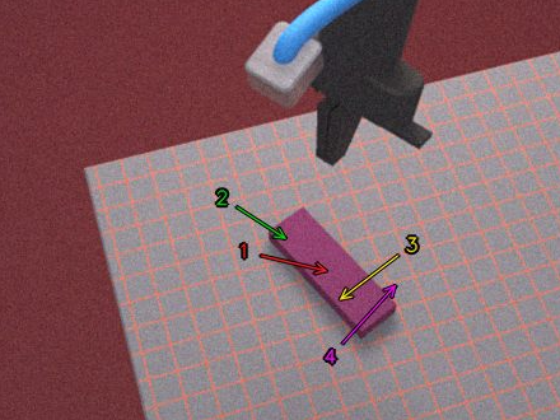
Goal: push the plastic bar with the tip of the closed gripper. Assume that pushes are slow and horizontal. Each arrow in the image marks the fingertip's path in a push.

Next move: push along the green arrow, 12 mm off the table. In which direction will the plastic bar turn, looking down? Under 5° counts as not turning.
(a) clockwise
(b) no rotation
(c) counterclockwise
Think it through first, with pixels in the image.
The push goes from (236, 207) to (284, 238).
In the image, it goes mostly right.
The center of mass is at (331, 271).
The push's line passes through the center of mass.
Pushing right, through the center of mass, slides it with almost no turn.
Answer: b
